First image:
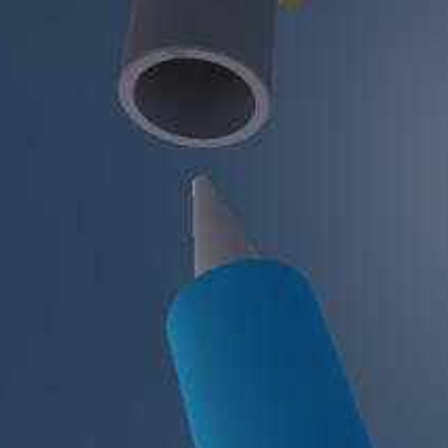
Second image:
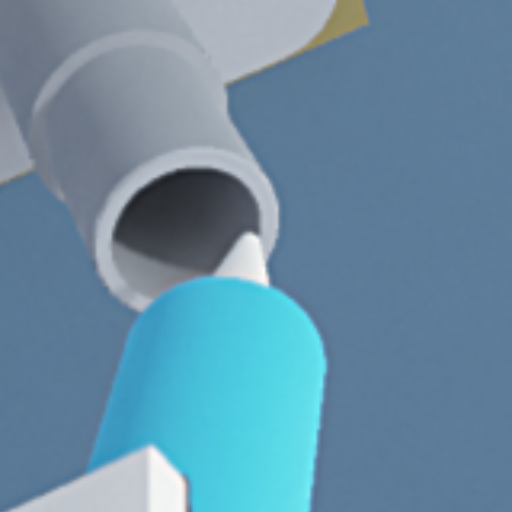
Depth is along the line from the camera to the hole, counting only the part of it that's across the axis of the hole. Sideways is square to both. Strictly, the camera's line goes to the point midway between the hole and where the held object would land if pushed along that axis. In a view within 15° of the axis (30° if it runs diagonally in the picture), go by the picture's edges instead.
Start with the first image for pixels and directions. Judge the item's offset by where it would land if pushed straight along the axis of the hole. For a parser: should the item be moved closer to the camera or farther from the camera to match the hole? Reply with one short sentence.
It should be moved closer to the camera.

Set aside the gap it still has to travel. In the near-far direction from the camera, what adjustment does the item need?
Move it nearer the camera.

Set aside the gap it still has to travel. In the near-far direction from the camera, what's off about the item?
It's too far from the camera.

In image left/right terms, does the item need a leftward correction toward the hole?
Yes

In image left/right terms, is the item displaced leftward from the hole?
No

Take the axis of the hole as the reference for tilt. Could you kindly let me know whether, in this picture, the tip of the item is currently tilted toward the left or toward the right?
The tip is tilted toward the left.

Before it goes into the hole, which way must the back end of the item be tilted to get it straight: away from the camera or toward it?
The back end must be tilted 17° away from the camera.
